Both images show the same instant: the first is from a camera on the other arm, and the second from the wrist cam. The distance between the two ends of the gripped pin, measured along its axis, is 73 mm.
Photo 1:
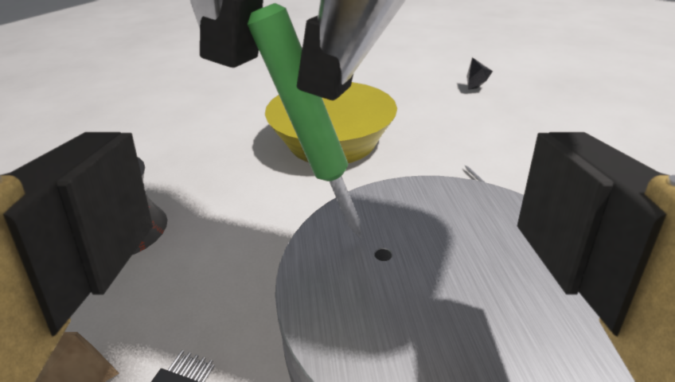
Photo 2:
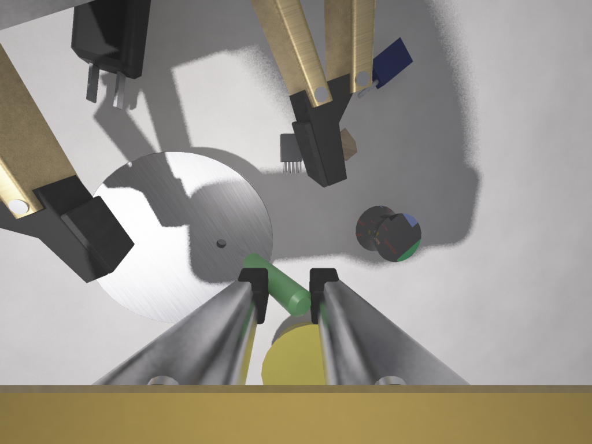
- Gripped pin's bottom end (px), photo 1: x=360, y=238
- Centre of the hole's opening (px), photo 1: x=383, y=254
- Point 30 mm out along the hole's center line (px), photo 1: x=387, y=175
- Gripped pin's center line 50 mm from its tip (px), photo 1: x=299, y=93
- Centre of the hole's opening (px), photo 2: x=221, y=243
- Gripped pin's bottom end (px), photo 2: x=236, y=248
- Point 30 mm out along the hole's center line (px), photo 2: x=215, y=261
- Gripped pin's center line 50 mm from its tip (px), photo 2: x=274, y=281
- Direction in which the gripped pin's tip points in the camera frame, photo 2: [-0.53, -0.19, 0.83]
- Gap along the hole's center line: 2 mm
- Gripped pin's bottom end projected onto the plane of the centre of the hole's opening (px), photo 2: x=236, y=248
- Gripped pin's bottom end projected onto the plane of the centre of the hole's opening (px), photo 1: x=360, y=241
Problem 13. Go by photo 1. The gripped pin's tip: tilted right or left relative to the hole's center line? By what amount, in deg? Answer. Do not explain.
Right, 19.8°
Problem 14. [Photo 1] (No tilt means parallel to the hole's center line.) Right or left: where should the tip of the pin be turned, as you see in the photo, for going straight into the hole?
left
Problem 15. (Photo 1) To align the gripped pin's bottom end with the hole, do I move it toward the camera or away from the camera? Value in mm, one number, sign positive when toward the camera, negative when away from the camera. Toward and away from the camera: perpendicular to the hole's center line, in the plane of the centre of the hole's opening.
+5
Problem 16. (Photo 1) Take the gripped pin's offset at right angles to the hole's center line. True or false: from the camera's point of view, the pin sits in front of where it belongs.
False
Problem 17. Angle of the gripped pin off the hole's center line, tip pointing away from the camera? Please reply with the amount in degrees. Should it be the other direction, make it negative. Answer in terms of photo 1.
-7.4
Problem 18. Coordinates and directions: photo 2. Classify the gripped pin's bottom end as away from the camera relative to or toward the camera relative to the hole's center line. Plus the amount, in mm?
Away, 1 mm
